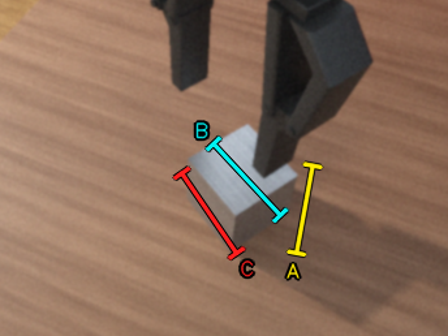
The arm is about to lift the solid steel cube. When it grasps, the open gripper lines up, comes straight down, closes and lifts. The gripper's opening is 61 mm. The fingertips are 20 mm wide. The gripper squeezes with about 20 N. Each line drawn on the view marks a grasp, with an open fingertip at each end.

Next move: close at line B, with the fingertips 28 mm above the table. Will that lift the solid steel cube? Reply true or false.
true
